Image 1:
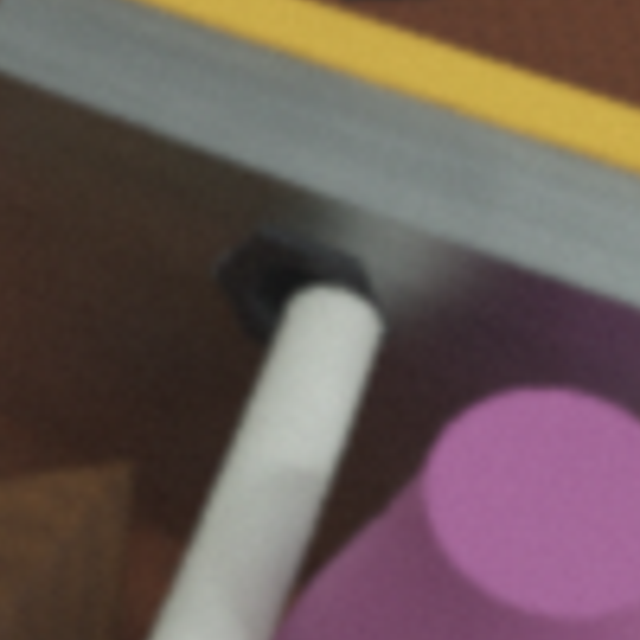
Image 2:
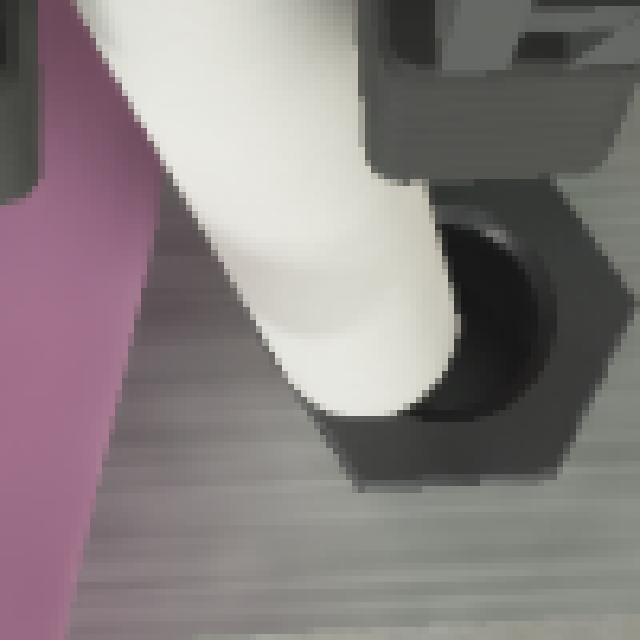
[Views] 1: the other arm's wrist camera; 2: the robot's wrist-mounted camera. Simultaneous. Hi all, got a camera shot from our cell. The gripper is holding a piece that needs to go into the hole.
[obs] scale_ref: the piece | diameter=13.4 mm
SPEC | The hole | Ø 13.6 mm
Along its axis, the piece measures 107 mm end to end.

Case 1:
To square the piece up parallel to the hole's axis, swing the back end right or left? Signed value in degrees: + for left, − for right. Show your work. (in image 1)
Tip at (334, 321)
50 mm back along its center line: (223, 609)
If it were straight, that would be at (181, 591)
The difference has a component of 45.2 px right
At about 8.04 px/mm, that's 45.2 / 8.04 = 5.6 mm
Its back end leans asin(5.6 / 50) = 6° that way, so its tip points left
So: +6
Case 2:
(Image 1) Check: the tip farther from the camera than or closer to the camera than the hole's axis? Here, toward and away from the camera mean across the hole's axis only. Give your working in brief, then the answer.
Tip at (334, 321), hole at (297, 305)
Gap along the axis ≈ 0.9 mm
Pushed straight in, it lands at (336, 316)
Its miss has a component of 8.2 px closer to the camera
Scale that way ≈ 4.39 px/mm
Offset = 8.2 / 4.39 = 1.9 mm
So: closer
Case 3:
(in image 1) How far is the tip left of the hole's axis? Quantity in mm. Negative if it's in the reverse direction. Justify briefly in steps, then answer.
Tip at (334, 321), hole at (297, 305)
Gap along the axis ≈ 0.9 mm
Pushed straight in, it lands at (336, 316)
Its miss has a component of 40.2 px right
Scale that way ≈ 6.87 px/mm
Offset = 40.2 / 6.87 = 5.9 mm
So: -5.9
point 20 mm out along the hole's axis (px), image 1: (240, 403)
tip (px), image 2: (364, 324)
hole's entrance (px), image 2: (446, 312)
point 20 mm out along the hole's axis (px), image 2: (465, 256)
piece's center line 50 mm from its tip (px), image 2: (298, 160)
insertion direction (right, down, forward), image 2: [-0.02, 0.31, 0.95]
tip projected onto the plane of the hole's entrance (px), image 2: (363, 326)
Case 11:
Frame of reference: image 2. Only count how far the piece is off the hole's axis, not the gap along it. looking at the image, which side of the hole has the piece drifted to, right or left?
left
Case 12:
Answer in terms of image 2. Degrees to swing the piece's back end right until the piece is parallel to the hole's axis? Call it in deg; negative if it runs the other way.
+6
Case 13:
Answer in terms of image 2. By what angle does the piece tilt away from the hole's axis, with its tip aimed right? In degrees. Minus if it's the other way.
+6
